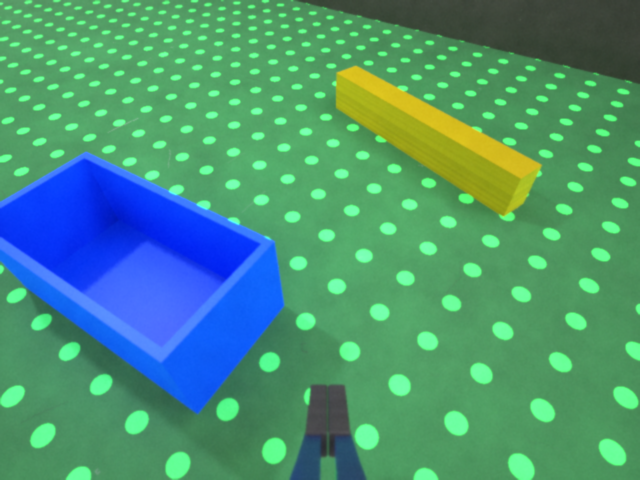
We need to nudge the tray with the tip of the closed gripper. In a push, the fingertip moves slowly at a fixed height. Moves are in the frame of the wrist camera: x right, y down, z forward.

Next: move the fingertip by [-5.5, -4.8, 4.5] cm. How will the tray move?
It slides, and turns counterclockwise by about 15° (seen from above).

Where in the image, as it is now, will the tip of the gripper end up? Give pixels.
[208, 254]
